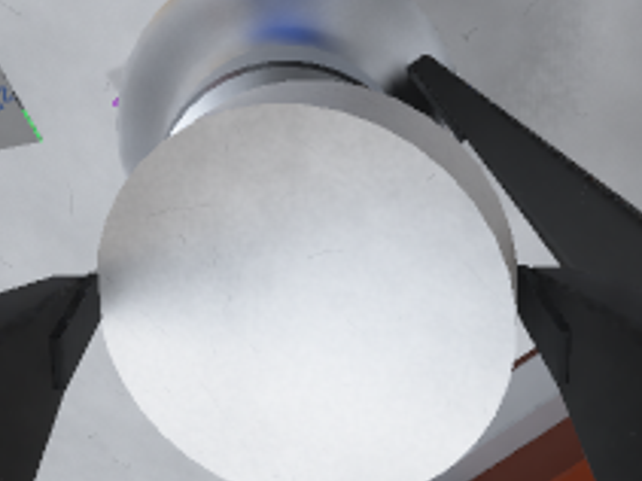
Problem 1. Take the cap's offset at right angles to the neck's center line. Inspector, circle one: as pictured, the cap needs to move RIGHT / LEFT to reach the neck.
Left
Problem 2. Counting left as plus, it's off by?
-4.2 mm
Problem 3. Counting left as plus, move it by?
4.2 mm
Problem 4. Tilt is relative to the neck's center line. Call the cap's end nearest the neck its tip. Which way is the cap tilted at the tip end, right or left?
Right
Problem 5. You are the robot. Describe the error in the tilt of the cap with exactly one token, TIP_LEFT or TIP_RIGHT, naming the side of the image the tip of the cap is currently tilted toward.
TIP_RIGHT
